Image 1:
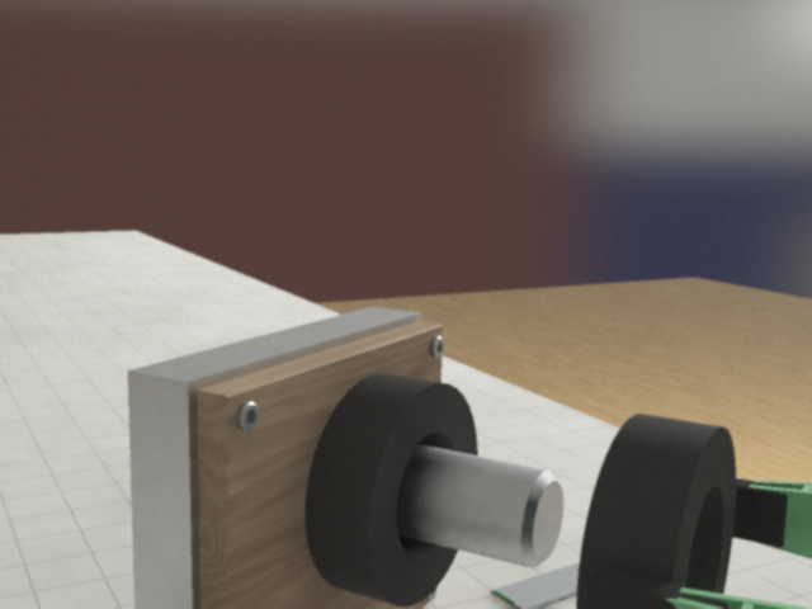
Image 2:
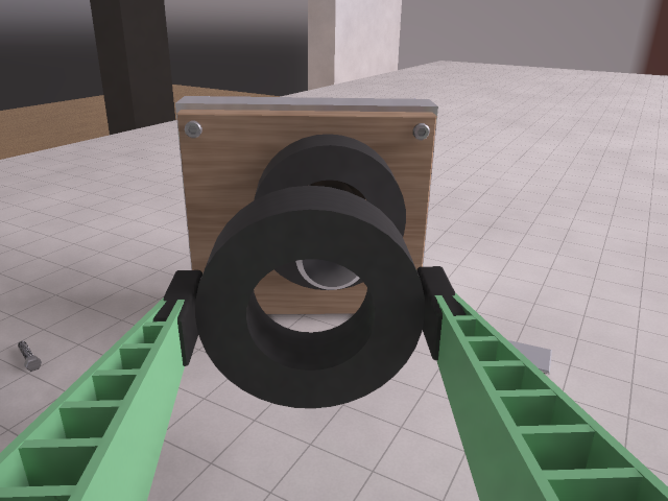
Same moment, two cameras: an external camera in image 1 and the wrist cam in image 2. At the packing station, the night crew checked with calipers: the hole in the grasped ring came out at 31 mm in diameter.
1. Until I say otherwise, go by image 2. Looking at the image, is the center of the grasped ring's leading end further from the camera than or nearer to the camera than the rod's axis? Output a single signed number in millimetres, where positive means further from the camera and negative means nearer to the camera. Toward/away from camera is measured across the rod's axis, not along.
-3
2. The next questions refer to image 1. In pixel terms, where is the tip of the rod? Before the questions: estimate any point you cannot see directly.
(549, 520)
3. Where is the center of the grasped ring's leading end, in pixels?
(621, 540)
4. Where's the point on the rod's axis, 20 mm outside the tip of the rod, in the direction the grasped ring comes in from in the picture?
(633, 540)
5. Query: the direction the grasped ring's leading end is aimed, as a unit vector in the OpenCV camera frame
[-0.86, -0.10, 0.49]
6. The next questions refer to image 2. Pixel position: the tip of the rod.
(332, 259)
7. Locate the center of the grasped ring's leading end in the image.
(310, 283)
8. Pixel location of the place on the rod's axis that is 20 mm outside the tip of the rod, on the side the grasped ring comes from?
(336, 291)
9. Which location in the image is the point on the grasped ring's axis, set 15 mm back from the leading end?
(311, 311)
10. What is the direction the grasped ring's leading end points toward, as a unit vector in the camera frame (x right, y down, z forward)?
[-0.04, -0.41, 0.91]
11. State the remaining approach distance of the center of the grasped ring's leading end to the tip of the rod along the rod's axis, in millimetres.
19 mm
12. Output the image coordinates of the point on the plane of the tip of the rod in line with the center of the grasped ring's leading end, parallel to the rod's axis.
(310, 253)
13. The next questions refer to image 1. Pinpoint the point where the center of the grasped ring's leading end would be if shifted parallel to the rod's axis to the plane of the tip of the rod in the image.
(537, 521)
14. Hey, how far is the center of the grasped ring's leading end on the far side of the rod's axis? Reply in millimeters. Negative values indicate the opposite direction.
-7
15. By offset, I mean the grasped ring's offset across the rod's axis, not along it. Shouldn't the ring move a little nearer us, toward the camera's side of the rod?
No
